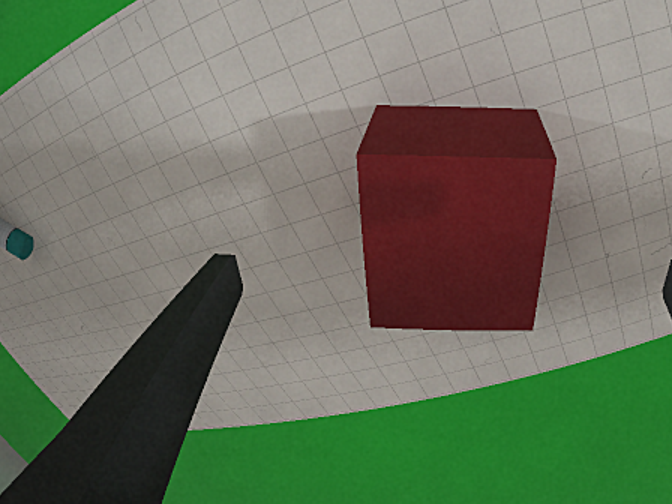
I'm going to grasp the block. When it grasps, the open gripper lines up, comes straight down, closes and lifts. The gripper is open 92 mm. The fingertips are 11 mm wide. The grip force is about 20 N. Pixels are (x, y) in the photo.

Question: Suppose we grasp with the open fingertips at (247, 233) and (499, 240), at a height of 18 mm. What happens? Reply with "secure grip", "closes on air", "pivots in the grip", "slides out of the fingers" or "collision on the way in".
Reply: collision on the way in
